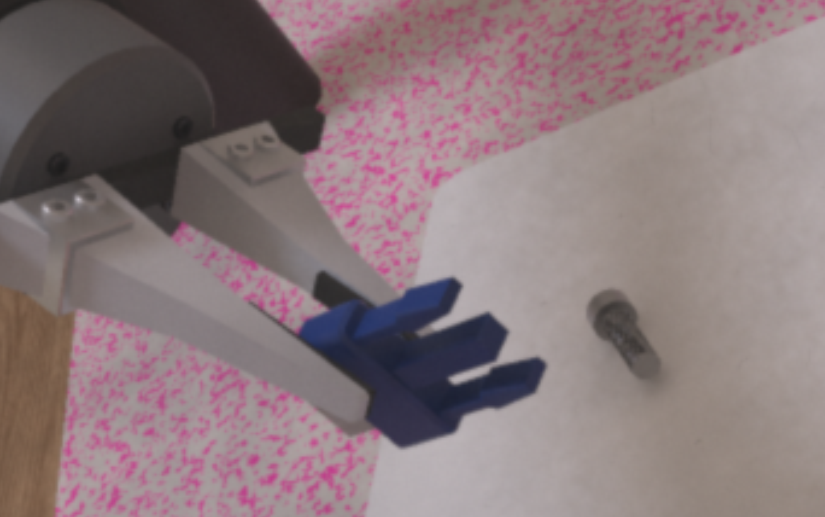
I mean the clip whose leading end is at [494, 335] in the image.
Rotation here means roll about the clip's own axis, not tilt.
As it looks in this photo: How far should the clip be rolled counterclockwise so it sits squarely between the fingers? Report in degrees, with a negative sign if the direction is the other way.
-31

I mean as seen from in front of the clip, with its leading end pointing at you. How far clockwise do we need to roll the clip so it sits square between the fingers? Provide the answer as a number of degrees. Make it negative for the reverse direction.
31

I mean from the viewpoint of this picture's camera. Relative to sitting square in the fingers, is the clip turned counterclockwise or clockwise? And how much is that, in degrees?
counterclockwise, 31°
